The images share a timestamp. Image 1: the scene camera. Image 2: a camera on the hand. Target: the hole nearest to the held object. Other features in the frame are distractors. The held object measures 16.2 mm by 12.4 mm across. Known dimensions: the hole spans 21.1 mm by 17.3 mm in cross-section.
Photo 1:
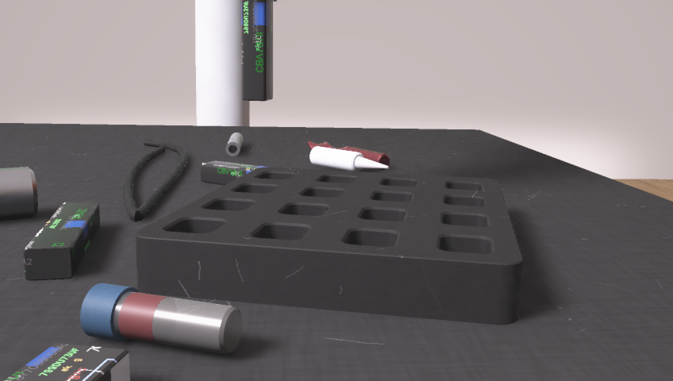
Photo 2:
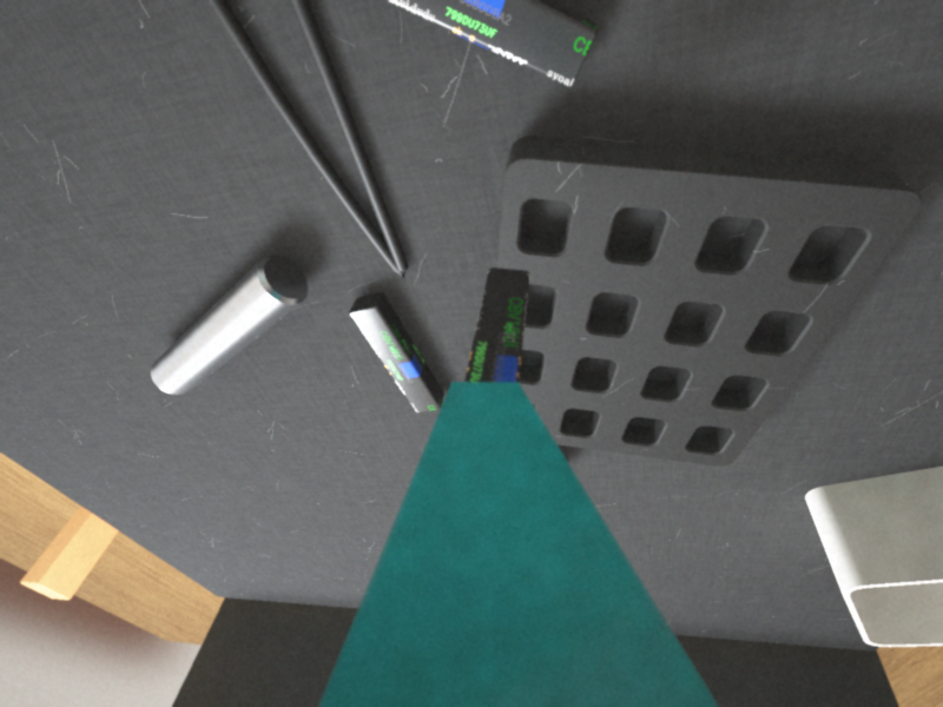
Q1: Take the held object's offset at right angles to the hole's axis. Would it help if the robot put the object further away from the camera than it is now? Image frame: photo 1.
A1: No
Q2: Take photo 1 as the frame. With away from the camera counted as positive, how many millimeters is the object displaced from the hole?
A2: 2.4 mm
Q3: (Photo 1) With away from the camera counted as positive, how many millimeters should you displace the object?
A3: -2.4 mm
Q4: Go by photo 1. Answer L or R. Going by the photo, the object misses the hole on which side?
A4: L
